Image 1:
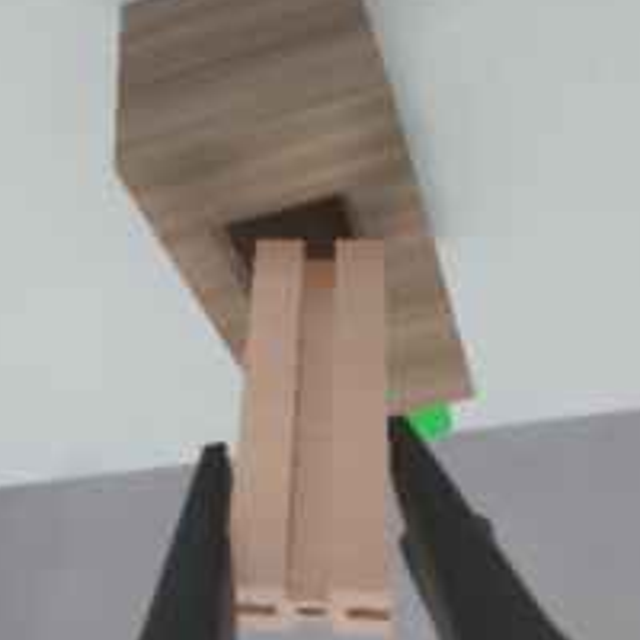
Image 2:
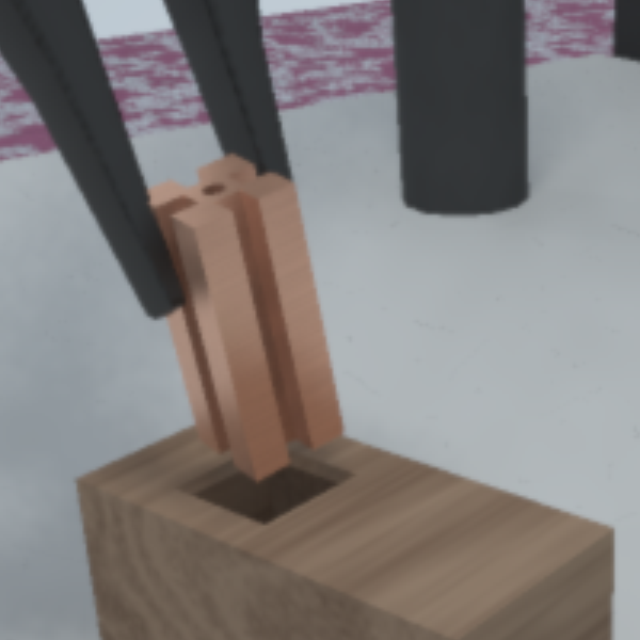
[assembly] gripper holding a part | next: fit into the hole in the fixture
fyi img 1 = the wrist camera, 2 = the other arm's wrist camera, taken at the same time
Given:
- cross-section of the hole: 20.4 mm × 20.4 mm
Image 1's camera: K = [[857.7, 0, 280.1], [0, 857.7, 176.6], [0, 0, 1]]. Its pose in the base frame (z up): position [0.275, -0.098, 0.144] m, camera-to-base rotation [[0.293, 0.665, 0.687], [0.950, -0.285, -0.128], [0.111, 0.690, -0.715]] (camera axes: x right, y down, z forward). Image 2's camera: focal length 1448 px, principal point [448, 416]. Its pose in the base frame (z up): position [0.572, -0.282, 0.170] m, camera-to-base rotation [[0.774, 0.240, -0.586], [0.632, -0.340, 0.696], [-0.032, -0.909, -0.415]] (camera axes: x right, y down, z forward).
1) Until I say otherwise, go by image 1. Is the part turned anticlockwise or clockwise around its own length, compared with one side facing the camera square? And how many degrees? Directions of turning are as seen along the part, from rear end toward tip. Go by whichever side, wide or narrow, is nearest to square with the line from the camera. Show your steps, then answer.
Across its tip, its midline runs from [263, 276] to [383, 276]
Square to the camera, that would run from [263, 273] to [383, 278]
So it's rolled about 4° anticlockwise
Answer: 4 deg anticlockwise
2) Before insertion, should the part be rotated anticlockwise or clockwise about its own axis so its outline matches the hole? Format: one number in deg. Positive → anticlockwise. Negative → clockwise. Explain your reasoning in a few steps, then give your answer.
Across its tip, its midline runs from [263, 276] to [383, 276]
Matched to the hole, that would run from [266, 283] to [382, 269]
So it's rolled about 12° clockwise
Answer: 12
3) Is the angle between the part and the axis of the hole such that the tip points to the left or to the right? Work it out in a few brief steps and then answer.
Tip at [323, 276]
50 mm back along its center line: [312, 599]
If it were straight, that would be at [381, 585]
The difference has a component of 71.5 px to the left
At about 7.88 px/mm, that's 71.5 / 7.88 = 9.1 mm
Its rear end leans asin(9.1 / 50) = 10° that way, so its tip points to the right
Answer: Right
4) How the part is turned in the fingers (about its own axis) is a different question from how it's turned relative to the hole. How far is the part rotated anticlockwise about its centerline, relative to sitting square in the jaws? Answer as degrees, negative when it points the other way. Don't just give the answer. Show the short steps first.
Across its tip, its midline runs from [263, 276] to [383, 276]
Square in the fingers, that would run from [263, 276] to [383, 276]
So it's rolled about 0°
Answer: 0
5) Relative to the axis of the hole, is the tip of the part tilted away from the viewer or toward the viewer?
Toward
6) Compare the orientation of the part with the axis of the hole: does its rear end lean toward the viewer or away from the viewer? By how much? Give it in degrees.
4 deg away
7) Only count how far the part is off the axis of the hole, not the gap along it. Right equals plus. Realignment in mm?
-3.5 mm
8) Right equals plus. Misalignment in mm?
3.5 mm
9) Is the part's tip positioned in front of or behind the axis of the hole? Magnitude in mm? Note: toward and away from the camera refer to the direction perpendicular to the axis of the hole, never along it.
2.1 mm in front
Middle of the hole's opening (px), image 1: [298, 254]
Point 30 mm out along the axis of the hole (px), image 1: [323, 405]
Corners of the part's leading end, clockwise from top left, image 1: [257, 240], [383, 239], [383, 308], [269, 308]
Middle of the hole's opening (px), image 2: [266, 481]
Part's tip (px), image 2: [271, 436]
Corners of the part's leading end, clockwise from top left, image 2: [199, 439], [285, 394], [344, 432], [256, 481]
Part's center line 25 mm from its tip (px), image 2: [245, 323]
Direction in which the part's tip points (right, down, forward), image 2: [0.12, 0.82, 0.56]
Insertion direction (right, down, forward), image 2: [0.03, 0.91, 0.41]
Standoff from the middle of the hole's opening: 7.5 mm
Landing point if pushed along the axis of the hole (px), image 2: [274, 471]
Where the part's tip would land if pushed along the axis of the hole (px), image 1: [316, 242]
